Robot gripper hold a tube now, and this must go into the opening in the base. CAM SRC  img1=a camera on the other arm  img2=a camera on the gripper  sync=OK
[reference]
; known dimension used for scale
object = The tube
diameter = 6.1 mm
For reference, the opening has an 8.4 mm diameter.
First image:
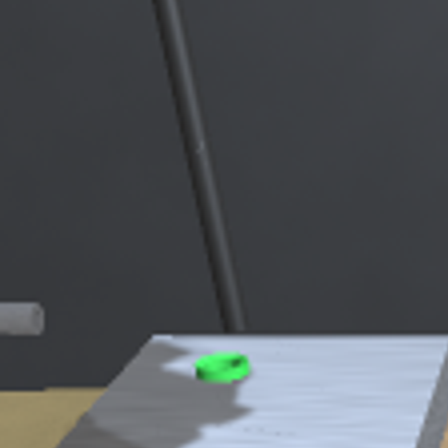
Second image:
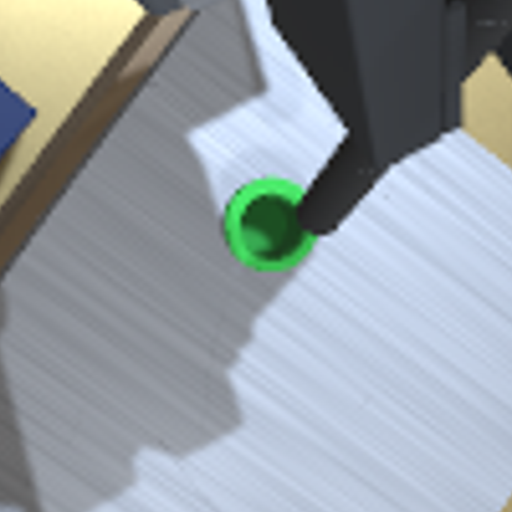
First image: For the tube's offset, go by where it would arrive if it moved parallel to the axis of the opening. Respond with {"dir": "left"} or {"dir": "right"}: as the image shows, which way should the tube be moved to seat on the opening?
{"dir": "left"}
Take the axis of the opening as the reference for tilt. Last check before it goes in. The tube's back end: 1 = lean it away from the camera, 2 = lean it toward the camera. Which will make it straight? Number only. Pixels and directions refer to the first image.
2
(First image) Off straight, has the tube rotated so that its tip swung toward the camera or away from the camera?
Toward the camera
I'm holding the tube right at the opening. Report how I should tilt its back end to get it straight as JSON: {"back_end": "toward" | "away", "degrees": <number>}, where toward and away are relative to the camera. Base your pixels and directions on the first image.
{"back_end": "toward", "degrees": 7.7}
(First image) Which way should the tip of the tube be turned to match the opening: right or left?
Left
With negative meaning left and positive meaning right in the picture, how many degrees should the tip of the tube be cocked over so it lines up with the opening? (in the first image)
-7.7°
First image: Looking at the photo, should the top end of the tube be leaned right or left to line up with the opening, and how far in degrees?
Right, 7.7°
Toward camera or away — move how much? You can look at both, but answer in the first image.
3.1 mm toward the camera.
